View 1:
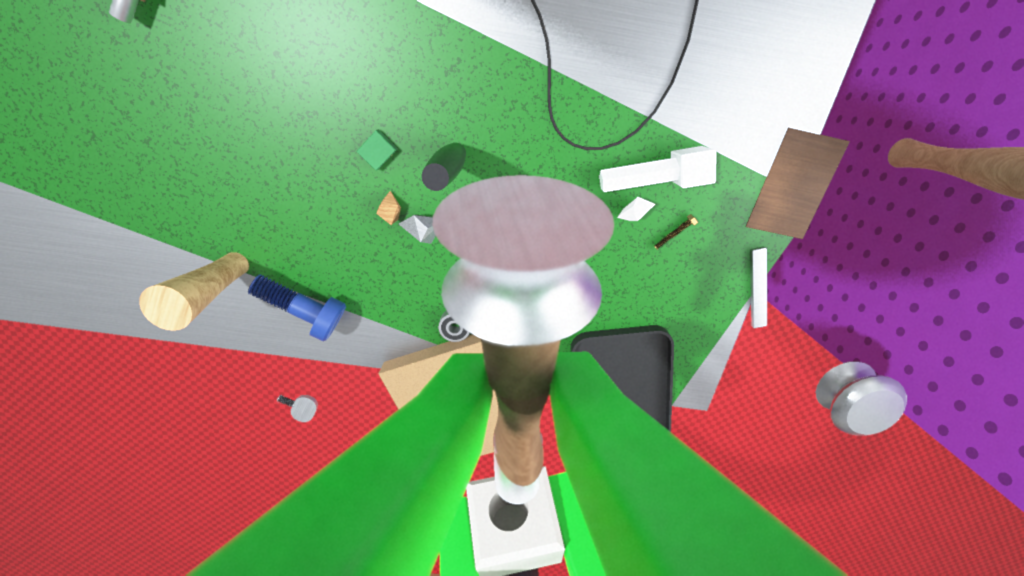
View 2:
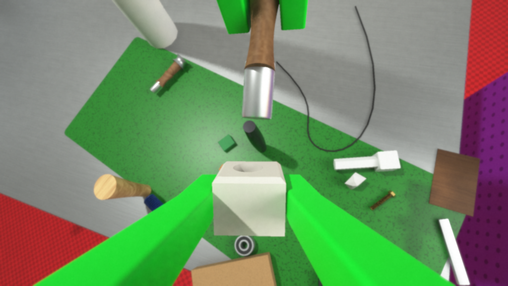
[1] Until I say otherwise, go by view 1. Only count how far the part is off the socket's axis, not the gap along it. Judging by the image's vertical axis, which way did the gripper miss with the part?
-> Up

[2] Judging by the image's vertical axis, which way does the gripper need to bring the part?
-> Down

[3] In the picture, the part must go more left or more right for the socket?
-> More left

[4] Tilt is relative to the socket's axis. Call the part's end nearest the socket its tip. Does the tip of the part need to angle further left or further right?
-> Further right

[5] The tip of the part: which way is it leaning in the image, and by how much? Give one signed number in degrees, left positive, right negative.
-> 2°

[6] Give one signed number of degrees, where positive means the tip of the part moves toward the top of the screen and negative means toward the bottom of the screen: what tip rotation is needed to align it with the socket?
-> 9
